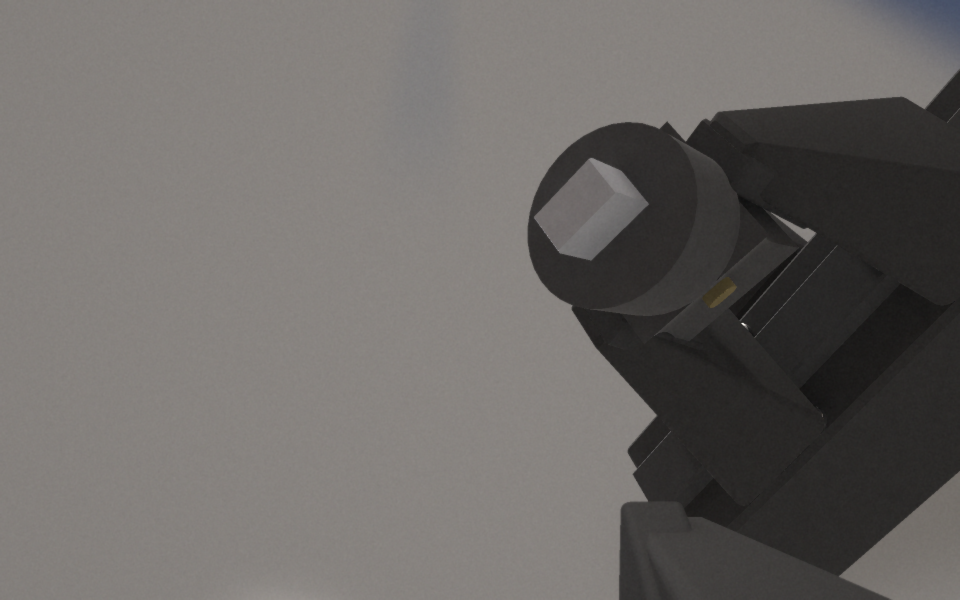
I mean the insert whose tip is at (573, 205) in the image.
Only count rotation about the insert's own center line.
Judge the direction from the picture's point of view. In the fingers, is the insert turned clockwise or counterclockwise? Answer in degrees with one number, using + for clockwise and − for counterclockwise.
8
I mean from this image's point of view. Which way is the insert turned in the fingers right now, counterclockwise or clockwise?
clockwise
